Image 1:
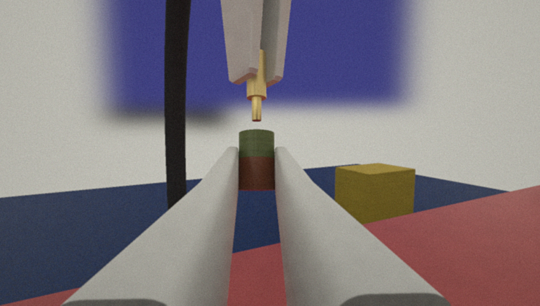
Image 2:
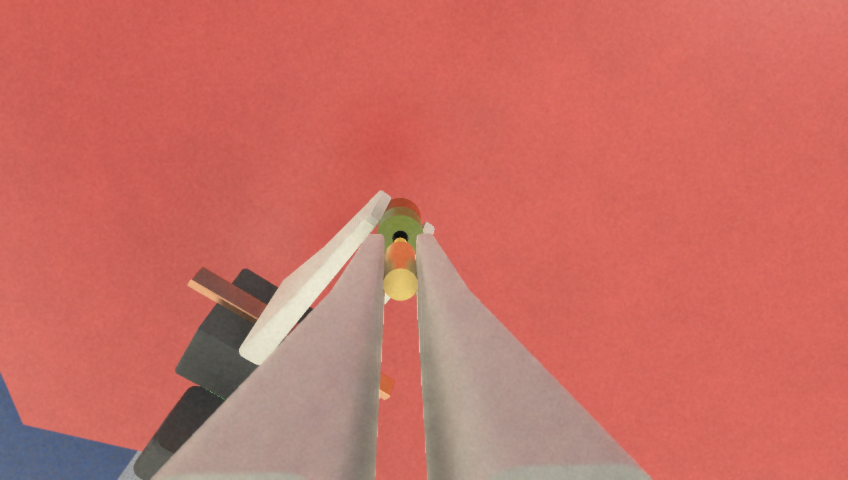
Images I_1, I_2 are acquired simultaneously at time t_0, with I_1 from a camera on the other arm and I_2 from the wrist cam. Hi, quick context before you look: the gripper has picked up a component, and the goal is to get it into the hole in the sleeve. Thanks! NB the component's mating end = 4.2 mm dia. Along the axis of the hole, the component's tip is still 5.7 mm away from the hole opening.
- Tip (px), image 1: (256, 120)
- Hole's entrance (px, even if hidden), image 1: (256, 133)
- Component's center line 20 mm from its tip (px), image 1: (256, 76)
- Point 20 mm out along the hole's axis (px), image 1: (256, 88)
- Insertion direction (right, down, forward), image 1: [0.01, 0.99, -0.17]
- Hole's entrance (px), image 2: (400, 238)
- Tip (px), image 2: (400, 243)
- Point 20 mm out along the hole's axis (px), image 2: (400, 260)
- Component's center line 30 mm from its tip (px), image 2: (400, 283)
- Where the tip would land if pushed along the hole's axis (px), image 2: (400, 238)
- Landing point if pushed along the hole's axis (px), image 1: (256, 133)
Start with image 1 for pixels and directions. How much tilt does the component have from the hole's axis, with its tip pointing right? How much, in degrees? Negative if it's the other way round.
0
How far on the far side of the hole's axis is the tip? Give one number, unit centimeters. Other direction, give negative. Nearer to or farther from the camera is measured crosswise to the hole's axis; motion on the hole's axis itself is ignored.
0.00
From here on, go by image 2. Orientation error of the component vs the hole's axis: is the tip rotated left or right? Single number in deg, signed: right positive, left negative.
0
